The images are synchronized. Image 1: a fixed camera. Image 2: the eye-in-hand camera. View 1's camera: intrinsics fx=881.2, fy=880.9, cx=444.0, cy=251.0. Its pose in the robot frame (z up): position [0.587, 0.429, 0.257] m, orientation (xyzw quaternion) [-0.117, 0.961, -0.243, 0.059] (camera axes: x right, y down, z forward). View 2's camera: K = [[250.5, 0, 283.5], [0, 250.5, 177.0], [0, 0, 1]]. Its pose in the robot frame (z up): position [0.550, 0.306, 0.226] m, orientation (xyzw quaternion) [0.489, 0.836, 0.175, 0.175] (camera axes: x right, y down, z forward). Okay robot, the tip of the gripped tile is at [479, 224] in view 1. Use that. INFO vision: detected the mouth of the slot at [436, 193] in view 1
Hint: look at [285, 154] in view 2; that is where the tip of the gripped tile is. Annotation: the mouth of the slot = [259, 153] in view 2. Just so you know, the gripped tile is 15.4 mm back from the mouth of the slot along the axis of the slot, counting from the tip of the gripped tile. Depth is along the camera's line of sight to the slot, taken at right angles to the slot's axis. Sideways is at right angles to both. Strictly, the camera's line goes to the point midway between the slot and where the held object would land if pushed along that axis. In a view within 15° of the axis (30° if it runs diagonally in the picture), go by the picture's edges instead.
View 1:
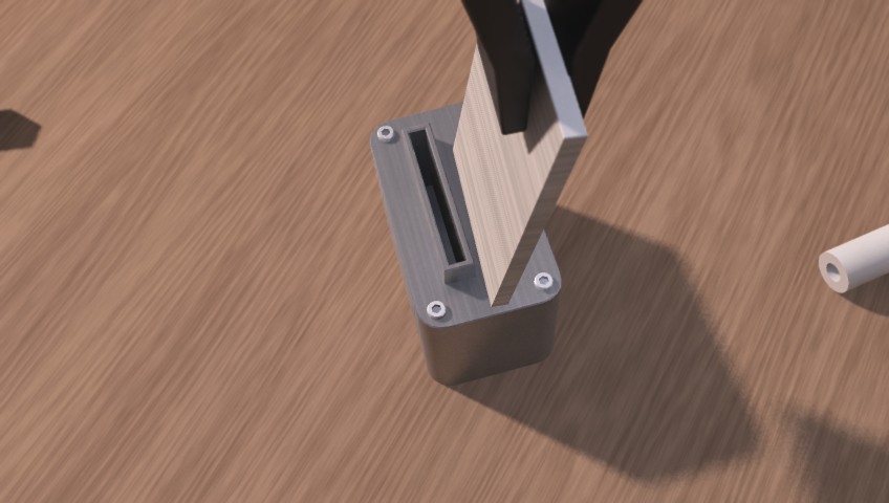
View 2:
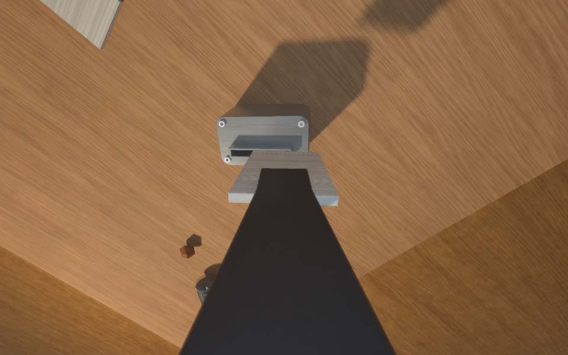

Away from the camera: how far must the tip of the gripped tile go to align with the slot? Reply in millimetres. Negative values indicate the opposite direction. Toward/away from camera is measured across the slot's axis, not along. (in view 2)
15.0

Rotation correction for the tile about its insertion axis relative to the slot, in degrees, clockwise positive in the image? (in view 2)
-3

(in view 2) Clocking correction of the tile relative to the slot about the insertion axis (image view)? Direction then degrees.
CCW 3 deg

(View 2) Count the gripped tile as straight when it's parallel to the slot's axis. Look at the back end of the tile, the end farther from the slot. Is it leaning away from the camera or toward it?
Toward it

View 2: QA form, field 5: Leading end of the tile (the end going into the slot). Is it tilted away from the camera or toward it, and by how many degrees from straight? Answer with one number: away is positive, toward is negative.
10°

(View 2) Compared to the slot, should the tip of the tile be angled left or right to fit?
Right.

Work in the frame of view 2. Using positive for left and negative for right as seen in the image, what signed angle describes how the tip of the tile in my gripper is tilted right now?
2°
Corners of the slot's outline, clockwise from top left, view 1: [408, 132], [425, 128], [466, 259], [448, 264]
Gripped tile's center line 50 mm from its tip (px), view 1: [515, 112]
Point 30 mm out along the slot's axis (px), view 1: [428, 128]
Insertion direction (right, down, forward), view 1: [0.06, 0.48, 0.87]
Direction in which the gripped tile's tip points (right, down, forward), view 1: [-0.11, 0.42, 0.90]
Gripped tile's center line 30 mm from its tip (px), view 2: [285, 166]
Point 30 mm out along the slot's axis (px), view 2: [250, 171]
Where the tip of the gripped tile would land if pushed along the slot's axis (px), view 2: [288, 146]
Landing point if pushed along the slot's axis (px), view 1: [480, 253]

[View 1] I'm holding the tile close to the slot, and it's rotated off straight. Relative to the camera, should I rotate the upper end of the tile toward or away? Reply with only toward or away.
away

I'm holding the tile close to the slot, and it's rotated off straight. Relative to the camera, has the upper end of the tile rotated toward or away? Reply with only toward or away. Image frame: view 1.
toward
